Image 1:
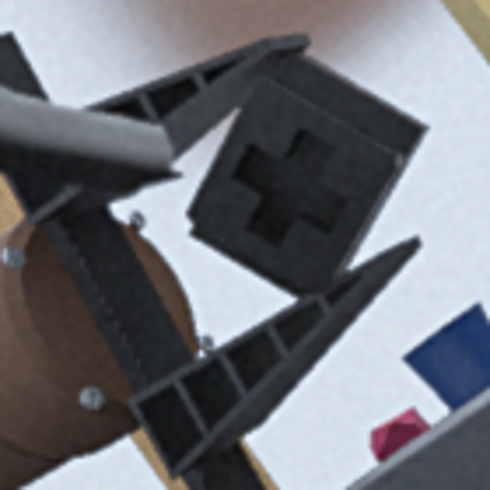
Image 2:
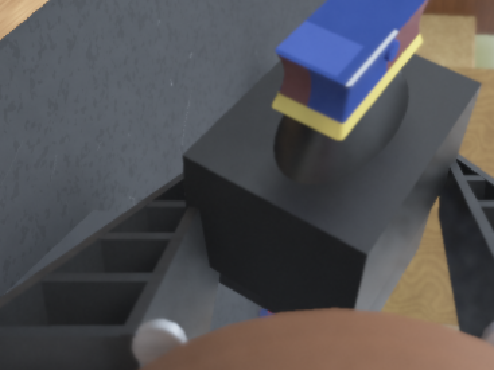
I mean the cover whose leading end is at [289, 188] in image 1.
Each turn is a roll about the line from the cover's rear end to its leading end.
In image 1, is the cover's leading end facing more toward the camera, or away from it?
Toward
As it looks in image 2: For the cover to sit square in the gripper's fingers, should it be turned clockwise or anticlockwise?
Anticlockwise
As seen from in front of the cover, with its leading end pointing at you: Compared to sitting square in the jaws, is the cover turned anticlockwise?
Yes
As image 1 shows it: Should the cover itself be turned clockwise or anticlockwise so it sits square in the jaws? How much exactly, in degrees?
30° clockwise
